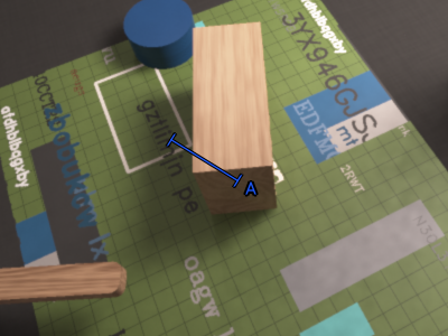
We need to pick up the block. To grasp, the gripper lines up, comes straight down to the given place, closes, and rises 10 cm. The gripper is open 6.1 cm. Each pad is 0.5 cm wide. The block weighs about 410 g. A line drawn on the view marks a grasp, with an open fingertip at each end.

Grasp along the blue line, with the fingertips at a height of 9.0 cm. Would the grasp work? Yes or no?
No
